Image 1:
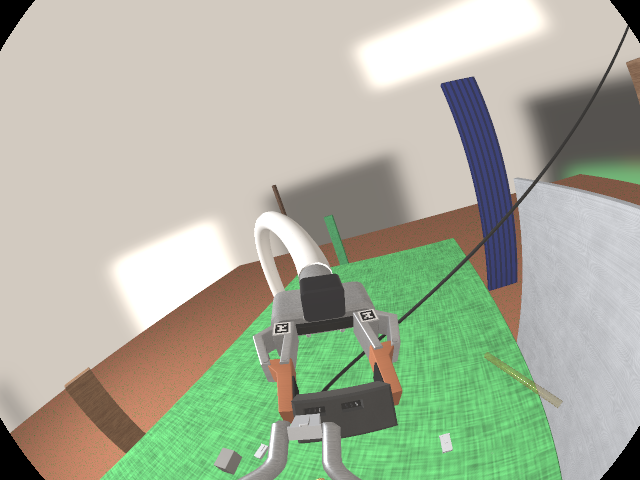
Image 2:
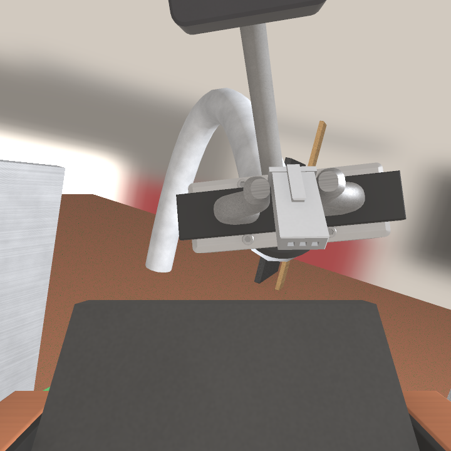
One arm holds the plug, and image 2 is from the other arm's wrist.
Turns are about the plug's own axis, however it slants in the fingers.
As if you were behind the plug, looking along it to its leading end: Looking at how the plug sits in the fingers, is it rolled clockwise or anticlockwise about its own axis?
Anticlockwise

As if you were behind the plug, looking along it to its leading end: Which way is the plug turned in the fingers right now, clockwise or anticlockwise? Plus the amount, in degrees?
Anticlockwise, 7°
